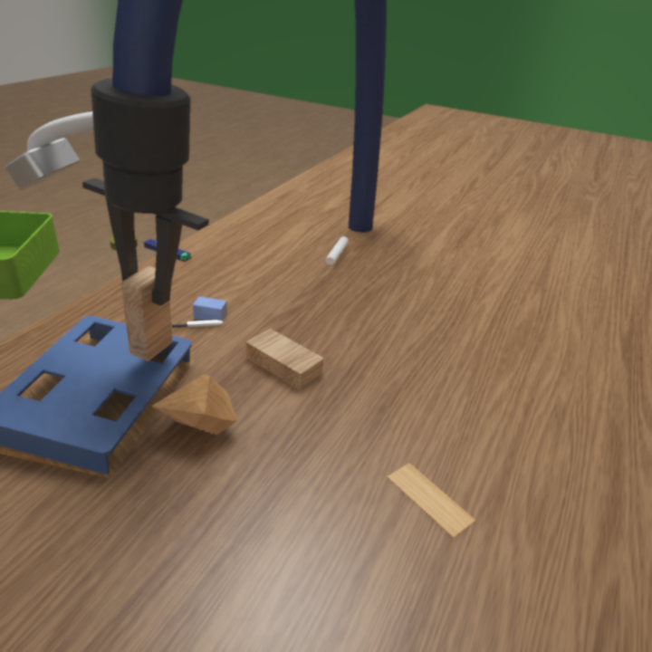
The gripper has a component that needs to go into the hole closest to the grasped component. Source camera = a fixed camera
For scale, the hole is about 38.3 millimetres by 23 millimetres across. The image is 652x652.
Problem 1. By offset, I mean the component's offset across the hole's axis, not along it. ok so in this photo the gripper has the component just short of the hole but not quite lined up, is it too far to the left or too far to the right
too far to the left

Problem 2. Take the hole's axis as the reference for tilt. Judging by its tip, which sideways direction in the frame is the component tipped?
Right

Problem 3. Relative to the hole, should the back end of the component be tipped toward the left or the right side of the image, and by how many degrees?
Toward the right side, 2.0 degrees

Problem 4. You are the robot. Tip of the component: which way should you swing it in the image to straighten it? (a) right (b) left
b

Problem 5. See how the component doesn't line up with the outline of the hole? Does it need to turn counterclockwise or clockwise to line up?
counterclockwise

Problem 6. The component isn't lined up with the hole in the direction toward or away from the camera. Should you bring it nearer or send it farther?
Farther
